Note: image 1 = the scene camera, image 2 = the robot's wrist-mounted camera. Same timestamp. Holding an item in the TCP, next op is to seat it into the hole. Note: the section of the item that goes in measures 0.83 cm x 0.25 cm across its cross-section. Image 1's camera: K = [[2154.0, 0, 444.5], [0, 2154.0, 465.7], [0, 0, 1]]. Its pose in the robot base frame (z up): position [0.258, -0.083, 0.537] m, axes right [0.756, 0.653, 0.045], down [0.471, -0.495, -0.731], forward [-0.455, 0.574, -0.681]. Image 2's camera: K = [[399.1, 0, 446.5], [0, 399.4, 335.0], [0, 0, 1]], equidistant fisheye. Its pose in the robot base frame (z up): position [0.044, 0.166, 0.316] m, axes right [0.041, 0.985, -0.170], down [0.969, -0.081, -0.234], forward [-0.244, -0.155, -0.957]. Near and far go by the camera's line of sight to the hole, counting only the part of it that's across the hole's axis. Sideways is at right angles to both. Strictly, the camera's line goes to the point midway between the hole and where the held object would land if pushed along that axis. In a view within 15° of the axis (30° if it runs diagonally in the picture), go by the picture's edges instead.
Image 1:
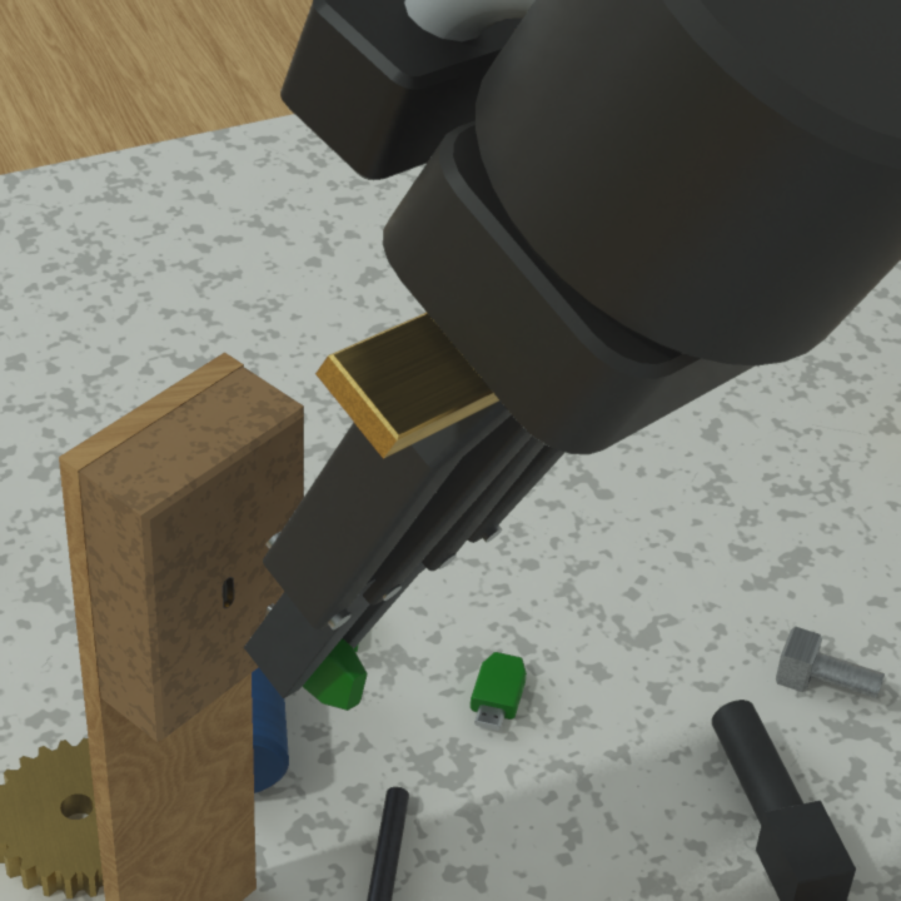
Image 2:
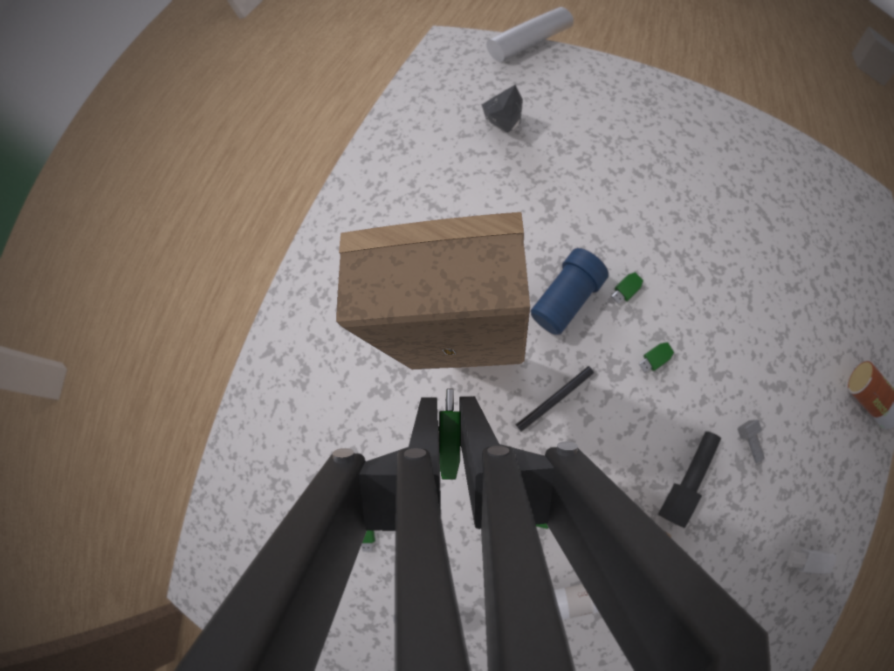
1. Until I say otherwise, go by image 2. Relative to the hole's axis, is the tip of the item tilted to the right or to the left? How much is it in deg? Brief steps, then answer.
Tip at (449, 389)
20 mm back along its center line: (448, 452)
If it were straight, that would be at (451, 452)
The difference has a component of 2.6 px to the left
At about 3.19 px/mm, that's 2.6 / 3.19 = 0.8 mm
Its tail end leans asin(0.8 / 20) = 2° that way, so its tip points to the right
Answer: right, 2 degrees
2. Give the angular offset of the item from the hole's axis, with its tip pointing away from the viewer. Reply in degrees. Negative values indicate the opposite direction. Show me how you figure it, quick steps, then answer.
If it were straight, the item would be seen about 84° from end-on
It's seen about 86° from end-on
Its tail end leans 86 - 84 = 2° away from the viewer, so its tip points toward the viewer
Answer: -2
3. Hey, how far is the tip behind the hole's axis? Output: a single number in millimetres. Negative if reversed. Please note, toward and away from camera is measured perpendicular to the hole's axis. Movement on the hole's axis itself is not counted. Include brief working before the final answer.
Image 2: tip at (449, 389), hole at (449, 351)
Image 1: tip at (267, 617), hole at (228, 592)
Let g be the gap along the axis, d the offset away from image 2's camera, and s the offset to the right in image 2
s ≈ -0.1 mm
In image 2 it looks 11.9 mm out along the axis: 0.98 g + 0.2 d = 11.9
In image 1 it looks -0.6 mm across the axis (down is positive): 0.67 d - 0.74 s = -0.6
Solving: g = 12.3 mm, d = -1.0 mm
Answer: -1.0
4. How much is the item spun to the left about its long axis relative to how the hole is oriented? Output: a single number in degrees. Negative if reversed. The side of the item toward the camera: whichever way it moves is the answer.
-11
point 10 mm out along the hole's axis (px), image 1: (260, 615)
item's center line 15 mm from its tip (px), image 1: (314, 656)
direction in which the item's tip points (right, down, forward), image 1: [-0.71, -0.52, 0.47]
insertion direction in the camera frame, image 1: [-0.75, -0.48, 0.46]
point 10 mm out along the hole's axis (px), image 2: (450, 382)
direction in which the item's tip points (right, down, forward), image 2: [0.02, -0.98, 0.20]
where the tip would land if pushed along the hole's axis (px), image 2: (448, 351)
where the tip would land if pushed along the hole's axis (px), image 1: (228, 589)
